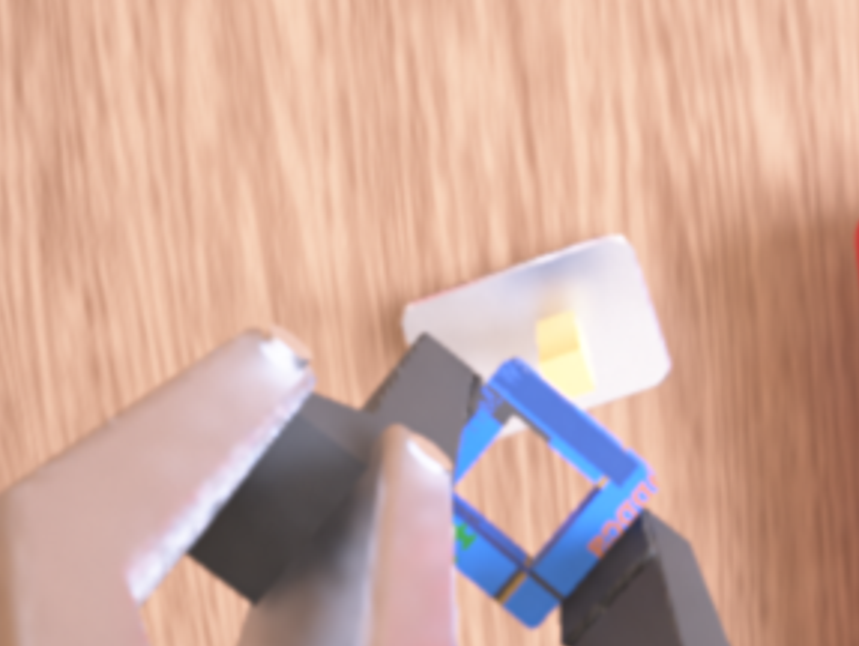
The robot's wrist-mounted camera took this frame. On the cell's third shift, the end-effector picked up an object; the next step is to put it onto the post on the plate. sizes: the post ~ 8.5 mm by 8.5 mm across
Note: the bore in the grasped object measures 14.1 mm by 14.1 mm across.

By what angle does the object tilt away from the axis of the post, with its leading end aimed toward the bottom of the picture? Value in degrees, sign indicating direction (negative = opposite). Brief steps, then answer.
Leading end at (526, 483)
10 mm back along its center line: (522, 492)
If it were straight, that would be at (526, 507)
The difference has a component of 14.3 px toward the top of the picture
At about 7.58 px/mm, that's 14.3 / 7.58 = 1.9 mm
Its rear end leans asin(1.9 / 10) = 11° that way, so its leading end points toward the bottom of the picture
Answer: 11
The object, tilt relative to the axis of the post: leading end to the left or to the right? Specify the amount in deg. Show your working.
Leading end at (526, 483)
10 mm back along its center line: (522, 492)
If it were straight, that would be at (526, 507)
The difference has a component of 3.9 px to the left
At about 8.0 px/mm, that's 3.9 / 8.0 = 0.5 mm
Its rear end leans asin(0.5 / 10) = 3° that way, so its leading end points to the right
Answer: Right, 3°
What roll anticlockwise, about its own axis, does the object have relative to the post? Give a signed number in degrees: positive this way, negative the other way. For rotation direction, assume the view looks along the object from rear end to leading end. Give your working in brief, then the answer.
Across its leading end, its midline runs from (455, 424) to (597, 542)
Matched to the post, that would run from (496, 396) to (556, 569)
So it's rolled about 31° anticlockwise
Answer: 31
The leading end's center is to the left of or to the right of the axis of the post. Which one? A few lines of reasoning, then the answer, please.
Leading end at (526, 483), post at (567, 377)
Gap along the axis ≈ 76.0 mm
Pushed straight on, it lands at (527, 359)
Its miss has a component of 40.4 px to the left
Scale that way ≈ 5.34 px/mm
Offset = 40.4 / 5.34 = 7.6 mm
Answer: Left
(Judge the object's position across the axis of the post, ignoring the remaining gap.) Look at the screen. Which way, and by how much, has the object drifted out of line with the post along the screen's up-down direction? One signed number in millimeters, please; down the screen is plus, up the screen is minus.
-3.4 mm
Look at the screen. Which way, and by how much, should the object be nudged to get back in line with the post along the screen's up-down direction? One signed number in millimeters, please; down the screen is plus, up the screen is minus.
+3.4 mm
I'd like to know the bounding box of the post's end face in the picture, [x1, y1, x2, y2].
[538, 349, 595, 405]
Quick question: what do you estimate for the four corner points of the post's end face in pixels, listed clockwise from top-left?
(538, 363), (581, 349), (595, 391), (553, 405)
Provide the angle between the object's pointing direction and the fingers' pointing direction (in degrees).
11°
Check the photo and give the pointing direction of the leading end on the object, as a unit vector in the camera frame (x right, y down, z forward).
[0.05, -0.10, 0.99]
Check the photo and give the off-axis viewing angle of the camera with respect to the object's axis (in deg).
7°
